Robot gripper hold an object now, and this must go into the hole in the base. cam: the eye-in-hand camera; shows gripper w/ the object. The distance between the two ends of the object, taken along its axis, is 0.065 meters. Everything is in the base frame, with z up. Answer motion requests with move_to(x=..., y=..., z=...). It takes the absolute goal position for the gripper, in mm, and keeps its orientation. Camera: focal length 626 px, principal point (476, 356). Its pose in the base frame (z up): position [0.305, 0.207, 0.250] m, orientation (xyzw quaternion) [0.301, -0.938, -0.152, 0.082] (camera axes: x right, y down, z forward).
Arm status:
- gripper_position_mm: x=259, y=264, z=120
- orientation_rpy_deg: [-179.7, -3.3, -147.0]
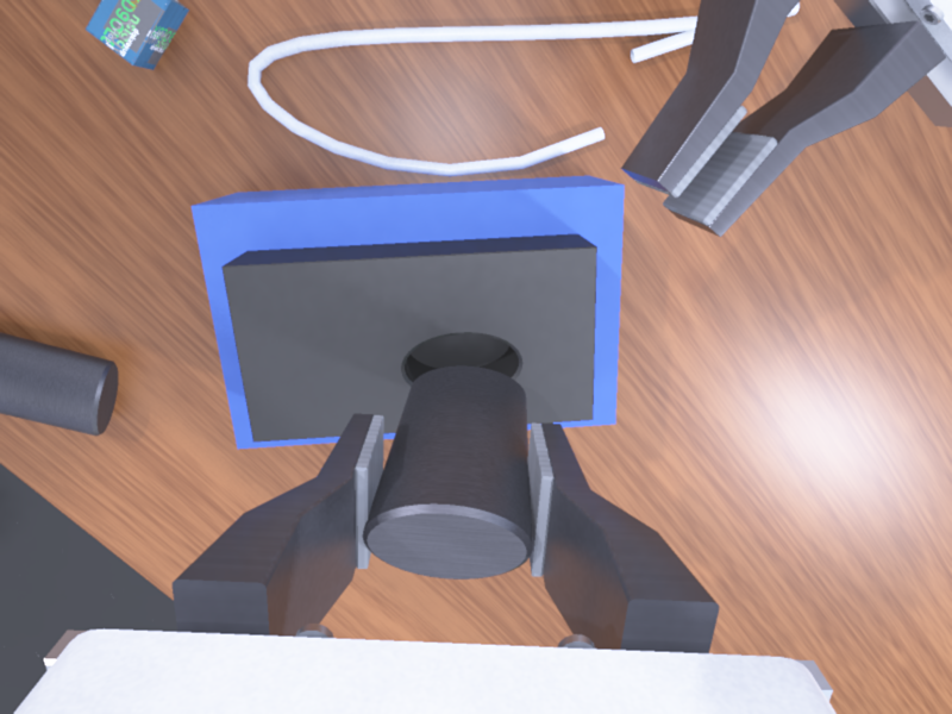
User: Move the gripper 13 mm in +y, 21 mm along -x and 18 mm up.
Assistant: move_to(x=238, y=277, z=138)
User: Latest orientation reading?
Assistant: [-179.7, -3.3, -147.0]
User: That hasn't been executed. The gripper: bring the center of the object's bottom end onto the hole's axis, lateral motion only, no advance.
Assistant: move_to(x=263, y=261, z=120)
